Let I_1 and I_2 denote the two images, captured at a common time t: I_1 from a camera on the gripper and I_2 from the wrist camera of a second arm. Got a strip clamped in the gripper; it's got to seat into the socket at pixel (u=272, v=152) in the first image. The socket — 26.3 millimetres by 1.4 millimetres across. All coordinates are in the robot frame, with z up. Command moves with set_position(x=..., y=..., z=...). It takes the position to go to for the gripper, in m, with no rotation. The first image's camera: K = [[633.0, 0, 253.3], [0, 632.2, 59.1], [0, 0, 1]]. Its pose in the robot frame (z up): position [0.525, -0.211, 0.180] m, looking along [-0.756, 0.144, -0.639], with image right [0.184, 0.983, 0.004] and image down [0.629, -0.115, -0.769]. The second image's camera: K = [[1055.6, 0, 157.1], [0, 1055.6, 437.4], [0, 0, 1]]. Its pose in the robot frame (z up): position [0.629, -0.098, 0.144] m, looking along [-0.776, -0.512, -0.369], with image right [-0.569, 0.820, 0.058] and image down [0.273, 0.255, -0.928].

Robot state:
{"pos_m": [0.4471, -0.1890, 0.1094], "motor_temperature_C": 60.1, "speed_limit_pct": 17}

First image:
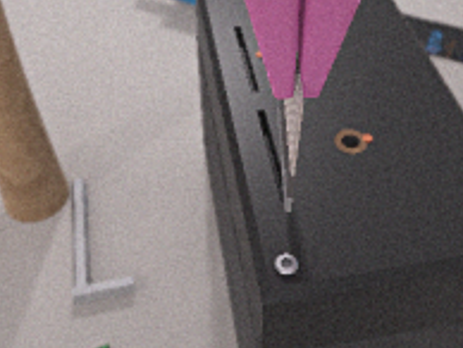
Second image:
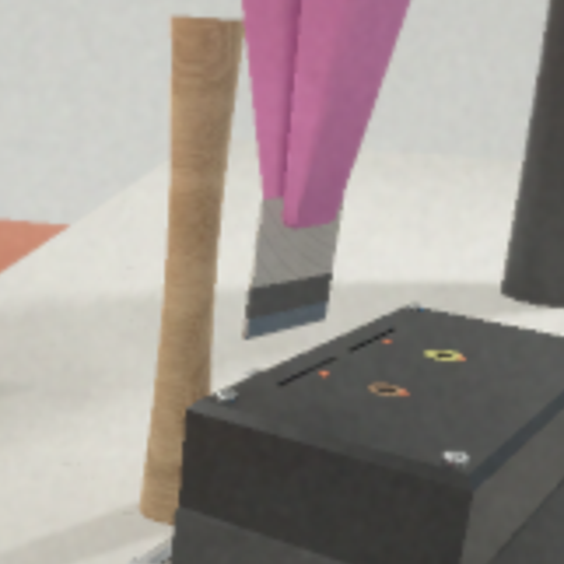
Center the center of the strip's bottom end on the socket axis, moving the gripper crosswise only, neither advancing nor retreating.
set_position(x=0.4358, y=-0.1885, z=0.1094)
